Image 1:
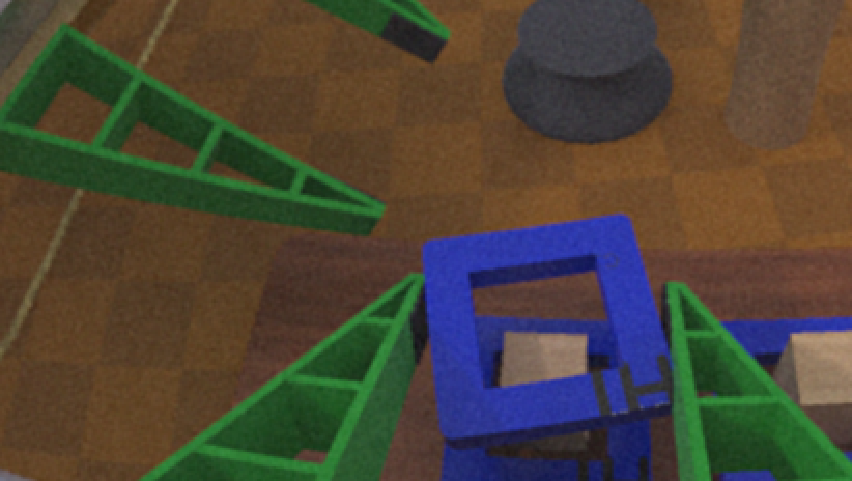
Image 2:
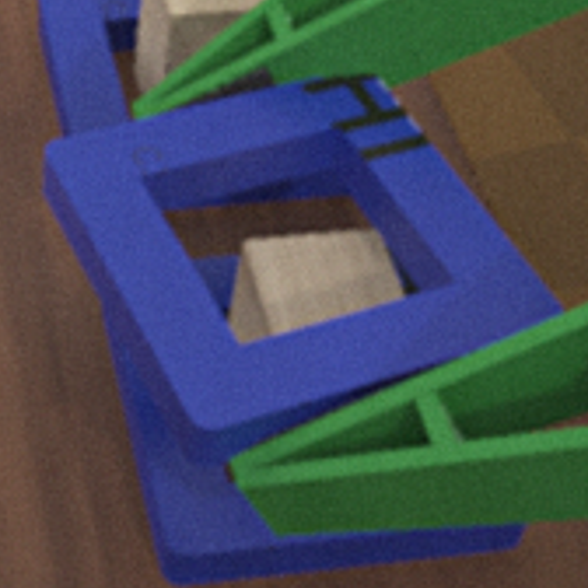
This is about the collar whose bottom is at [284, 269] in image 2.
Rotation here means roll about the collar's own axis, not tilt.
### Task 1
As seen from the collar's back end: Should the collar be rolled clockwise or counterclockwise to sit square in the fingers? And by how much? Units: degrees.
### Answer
13° clockwise
